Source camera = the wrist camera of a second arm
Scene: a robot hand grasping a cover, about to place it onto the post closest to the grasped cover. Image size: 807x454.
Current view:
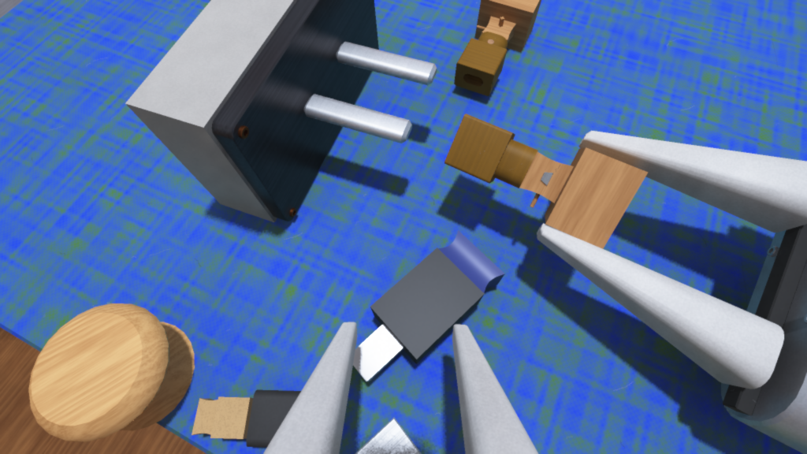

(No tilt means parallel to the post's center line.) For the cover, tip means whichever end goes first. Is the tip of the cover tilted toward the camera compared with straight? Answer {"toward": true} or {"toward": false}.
{"toward": false}

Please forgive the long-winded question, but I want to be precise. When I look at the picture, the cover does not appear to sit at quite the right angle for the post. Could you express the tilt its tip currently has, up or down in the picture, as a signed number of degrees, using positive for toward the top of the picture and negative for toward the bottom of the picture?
+7°

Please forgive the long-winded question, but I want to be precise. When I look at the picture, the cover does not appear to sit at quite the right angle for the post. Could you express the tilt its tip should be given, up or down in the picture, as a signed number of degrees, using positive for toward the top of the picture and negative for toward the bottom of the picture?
-7°

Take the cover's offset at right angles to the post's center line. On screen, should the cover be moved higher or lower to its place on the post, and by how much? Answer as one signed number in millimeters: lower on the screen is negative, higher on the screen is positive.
-3.2 mm
